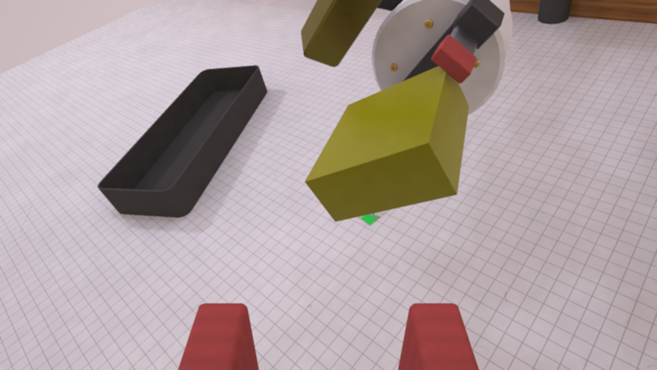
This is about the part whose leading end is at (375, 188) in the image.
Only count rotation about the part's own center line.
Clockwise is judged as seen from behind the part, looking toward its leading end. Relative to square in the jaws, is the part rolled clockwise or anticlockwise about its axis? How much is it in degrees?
26 deg anticlockwise

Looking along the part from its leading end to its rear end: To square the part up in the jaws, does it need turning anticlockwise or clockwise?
Anticlockwise

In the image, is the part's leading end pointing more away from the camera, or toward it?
Toward

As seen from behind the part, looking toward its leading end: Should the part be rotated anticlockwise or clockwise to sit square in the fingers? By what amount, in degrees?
26 deg clockwise

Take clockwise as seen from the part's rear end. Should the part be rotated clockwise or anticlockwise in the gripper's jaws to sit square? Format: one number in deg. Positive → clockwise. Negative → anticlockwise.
26
